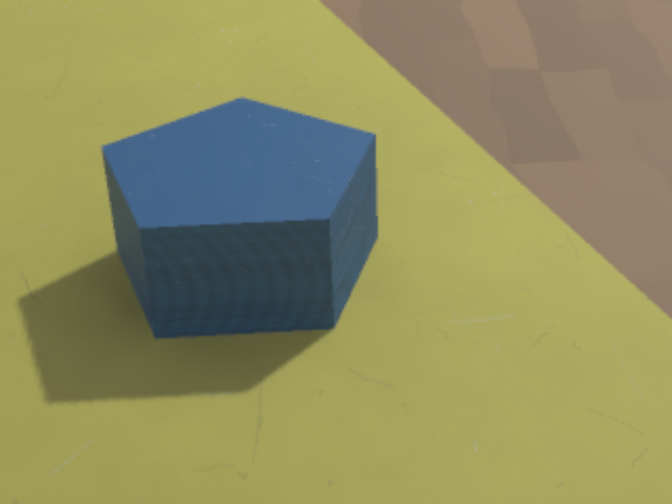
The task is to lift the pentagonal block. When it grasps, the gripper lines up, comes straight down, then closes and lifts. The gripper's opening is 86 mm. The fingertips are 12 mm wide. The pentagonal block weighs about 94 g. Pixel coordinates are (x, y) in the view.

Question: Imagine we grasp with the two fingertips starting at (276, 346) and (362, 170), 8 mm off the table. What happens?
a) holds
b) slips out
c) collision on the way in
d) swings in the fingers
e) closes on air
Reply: a
